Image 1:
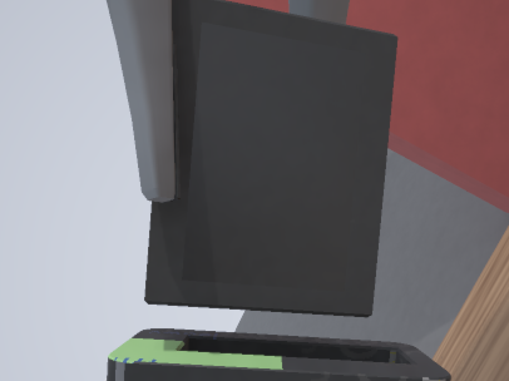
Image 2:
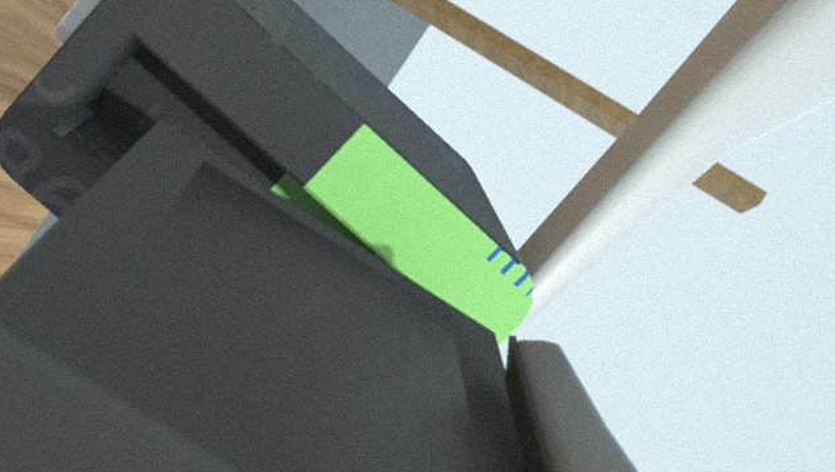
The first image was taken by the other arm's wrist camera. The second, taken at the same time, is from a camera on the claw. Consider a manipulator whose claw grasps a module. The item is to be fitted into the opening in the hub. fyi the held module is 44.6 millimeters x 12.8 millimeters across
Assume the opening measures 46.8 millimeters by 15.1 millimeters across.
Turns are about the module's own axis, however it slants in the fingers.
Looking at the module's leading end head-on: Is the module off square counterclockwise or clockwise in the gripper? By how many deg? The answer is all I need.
32° counterclockwise
